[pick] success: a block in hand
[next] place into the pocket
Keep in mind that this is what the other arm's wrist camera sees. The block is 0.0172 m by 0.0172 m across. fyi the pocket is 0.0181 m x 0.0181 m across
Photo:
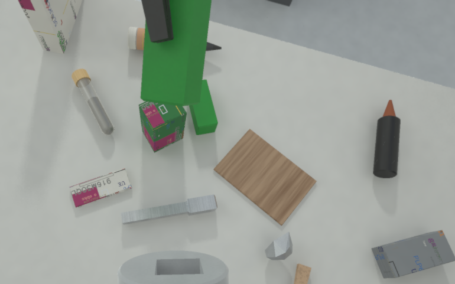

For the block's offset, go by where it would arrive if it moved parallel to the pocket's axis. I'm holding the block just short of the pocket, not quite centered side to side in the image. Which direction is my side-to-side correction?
Rightward.
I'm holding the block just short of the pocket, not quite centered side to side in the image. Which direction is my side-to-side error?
Leftward.
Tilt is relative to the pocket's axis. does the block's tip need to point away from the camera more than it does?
no
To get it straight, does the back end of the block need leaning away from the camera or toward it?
Away from the camera
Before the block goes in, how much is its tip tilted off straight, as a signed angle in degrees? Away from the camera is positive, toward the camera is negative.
+13°
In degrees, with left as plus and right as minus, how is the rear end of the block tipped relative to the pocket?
-7°
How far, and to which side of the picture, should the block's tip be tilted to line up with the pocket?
7° to the right
